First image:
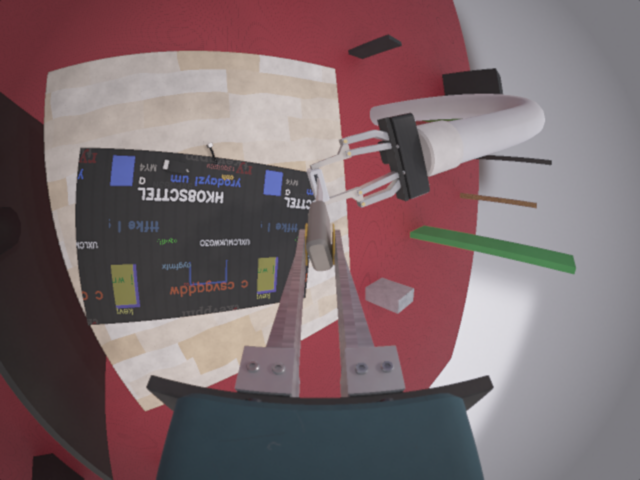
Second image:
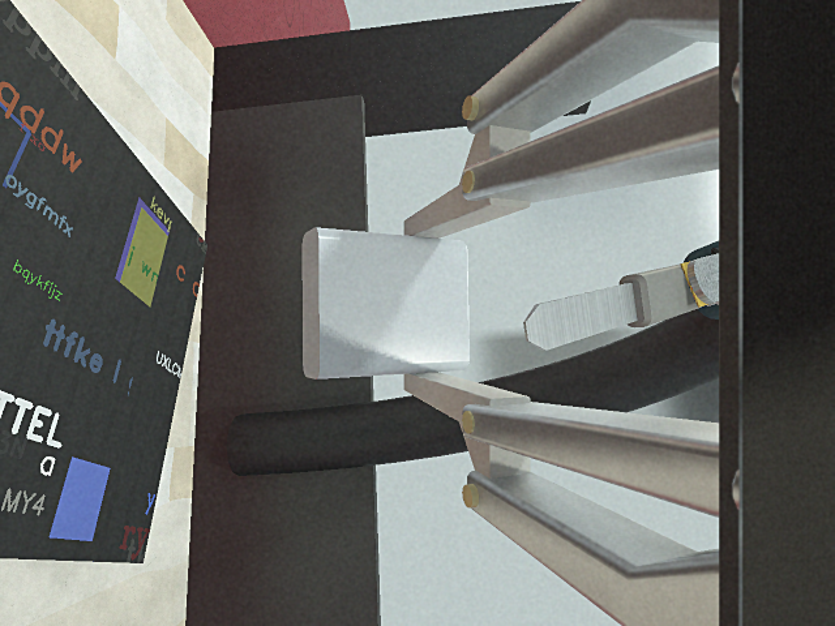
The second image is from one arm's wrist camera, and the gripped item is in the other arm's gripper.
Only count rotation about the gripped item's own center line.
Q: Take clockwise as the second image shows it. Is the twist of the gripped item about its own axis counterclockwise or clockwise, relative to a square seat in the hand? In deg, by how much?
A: 14 deg clockwise
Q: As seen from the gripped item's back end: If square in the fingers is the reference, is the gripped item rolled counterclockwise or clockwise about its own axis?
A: counterclockwise
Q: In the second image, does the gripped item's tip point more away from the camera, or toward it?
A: toward
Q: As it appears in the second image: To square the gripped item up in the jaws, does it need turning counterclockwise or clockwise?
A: counterclockwise
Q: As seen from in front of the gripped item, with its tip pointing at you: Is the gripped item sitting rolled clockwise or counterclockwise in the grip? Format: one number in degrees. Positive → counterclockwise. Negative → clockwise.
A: -14
